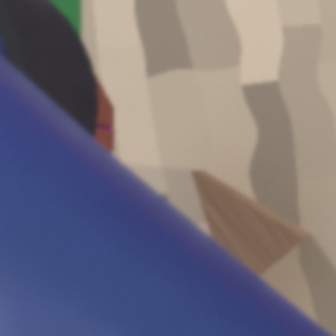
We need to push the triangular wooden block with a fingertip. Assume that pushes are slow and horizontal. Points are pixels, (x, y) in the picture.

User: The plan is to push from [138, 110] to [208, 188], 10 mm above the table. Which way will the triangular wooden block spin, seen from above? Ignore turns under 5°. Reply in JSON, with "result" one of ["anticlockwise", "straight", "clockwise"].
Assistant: {"result": "straight"}
